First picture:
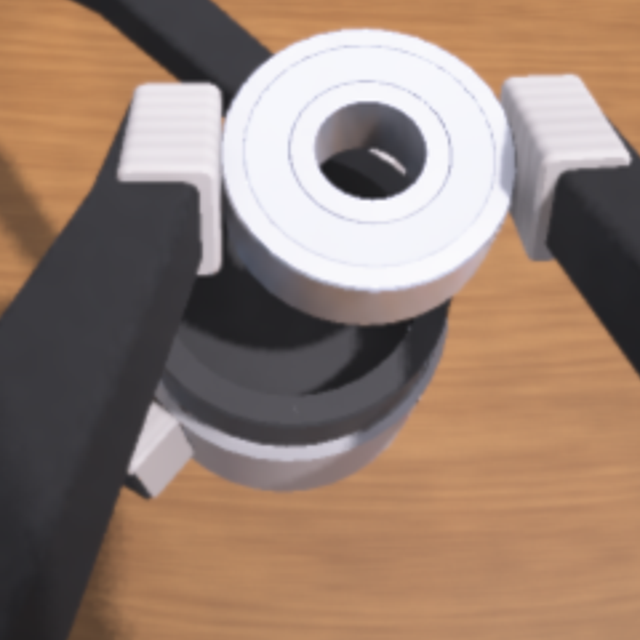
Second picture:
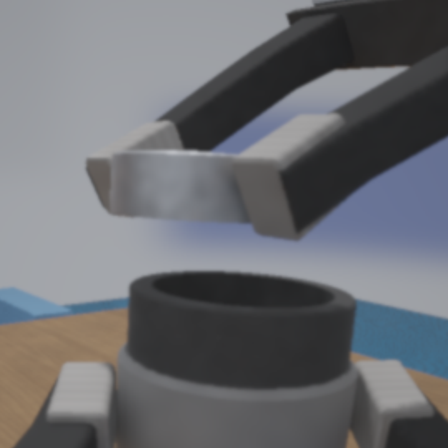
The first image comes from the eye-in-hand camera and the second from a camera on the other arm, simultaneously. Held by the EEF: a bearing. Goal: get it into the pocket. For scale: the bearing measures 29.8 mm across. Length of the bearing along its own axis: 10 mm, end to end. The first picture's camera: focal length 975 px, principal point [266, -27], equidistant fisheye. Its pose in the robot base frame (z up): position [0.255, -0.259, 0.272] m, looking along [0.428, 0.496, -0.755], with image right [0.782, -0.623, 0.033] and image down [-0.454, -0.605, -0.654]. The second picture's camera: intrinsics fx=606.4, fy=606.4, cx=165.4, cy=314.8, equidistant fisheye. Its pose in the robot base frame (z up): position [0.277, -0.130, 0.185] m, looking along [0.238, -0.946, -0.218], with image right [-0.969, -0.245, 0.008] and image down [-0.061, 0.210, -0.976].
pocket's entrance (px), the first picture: [291, 269]
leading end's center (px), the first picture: [361, 193]
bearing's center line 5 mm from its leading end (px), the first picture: [366, 172]
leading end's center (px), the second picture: [199, 215]
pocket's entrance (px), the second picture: [243, 288]
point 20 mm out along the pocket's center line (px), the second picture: [251, 166]
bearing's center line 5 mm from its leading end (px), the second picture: [201, 185]
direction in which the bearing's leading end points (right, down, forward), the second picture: [-0.05, 0.97, 0.22]
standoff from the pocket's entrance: 11.3 mm
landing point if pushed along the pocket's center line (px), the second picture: [196, 282]
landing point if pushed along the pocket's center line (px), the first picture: [353, 236]

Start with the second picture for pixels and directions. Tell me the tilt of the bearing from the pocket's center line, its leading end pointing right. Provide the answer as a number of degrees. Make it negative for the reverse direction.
0.0

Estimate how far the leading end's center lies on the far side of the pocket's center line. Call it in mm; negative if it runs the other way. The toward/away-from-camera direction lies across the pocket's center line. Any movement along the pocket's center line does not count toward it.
2.6

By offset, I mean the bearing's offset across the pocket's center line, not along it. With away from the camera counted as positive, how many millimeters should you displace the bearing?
-2.6 mm

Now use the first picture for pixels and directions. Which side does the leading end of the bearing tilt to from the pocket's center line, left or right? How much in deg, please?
0.0°
